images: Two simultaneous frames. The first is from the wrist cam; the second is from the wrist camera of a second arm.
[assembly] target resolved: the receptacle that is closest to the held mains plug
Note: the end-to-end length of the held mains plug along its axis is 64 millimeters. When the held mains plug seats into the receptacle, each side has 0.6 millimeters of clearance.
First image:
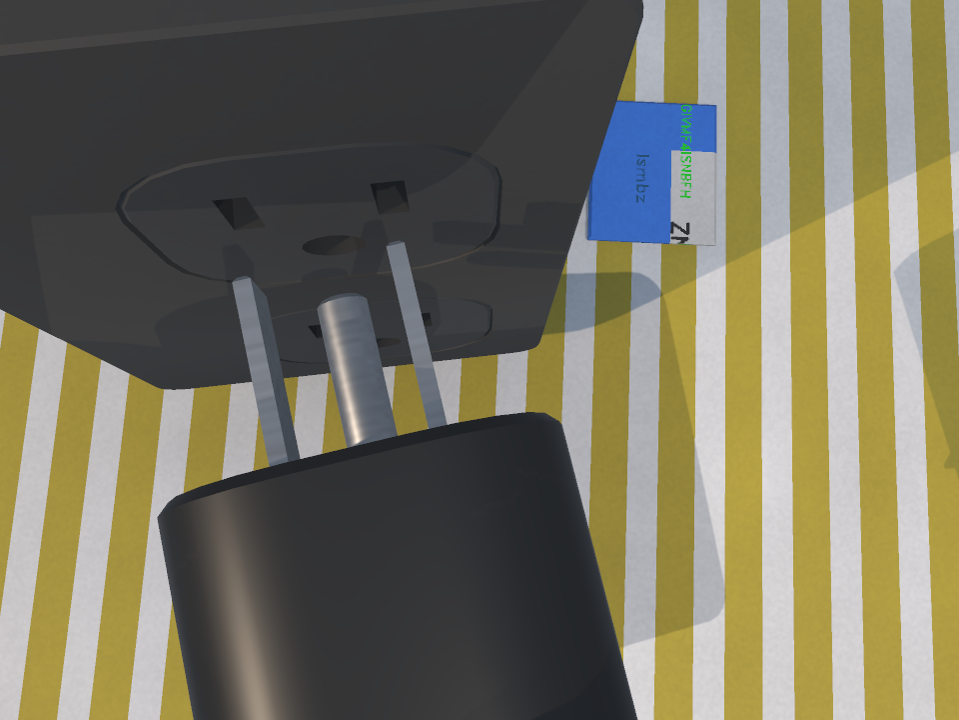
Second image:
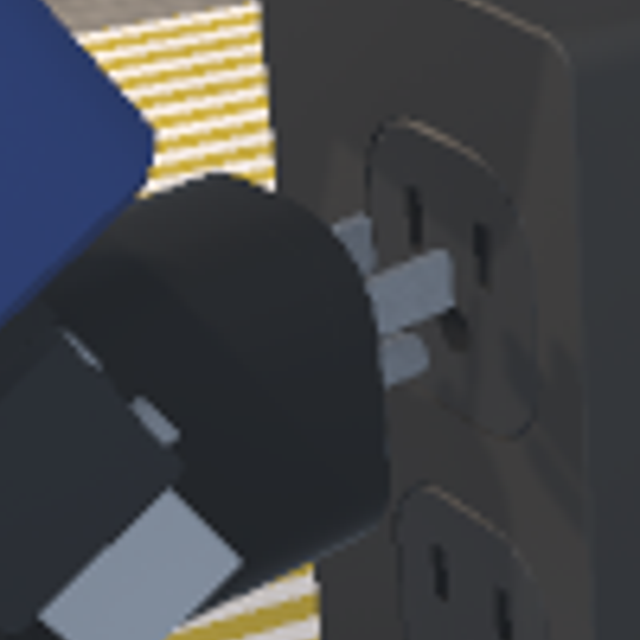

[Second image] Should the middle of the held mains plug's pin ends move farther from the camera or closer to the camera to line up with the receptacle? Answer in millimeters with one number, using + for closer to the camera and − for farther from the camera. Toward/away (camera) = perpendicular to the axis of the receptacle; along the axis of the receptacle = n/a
0
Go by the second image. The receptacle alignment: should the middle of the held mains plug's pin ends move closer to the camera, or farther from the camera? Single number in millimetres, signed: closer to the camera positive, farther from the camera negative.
0
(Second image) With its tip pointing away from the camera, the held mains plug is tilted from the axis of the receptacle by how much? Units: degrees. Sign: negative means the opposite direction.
6
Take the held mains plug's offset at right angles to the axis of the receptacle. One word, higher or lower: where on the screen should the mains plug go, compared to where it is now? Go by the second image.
higher
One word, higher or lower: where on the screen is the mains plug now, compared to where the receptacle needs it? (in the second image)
lower
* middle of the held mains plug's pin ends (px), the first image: (332, 283)
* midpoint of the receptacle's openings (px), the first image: (324, 225)
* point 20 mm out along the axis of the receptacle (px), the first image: (344, 449)
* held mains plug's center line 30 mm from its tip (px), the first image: (406, 621)
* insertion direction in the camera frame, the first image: [-0.11, -0.98, 0.18]
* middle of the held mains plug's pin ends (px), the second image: (412, 301)
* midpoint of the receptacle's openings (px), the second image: (451, 280)
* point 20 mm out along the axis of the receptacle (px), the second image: (292, 333)
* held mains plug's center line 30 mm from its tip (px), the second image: (186, 398)
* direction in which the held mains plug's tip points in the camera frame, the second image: [0.65, -0.39, 0.65]
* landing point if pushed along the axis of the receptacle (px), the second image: (451, 288)
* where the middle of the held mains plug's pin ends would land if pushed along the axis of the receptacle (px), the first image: (327, 229)
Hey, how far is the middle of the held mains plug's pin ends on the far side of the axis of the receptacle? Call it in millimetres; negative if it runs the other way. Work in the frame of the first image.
1
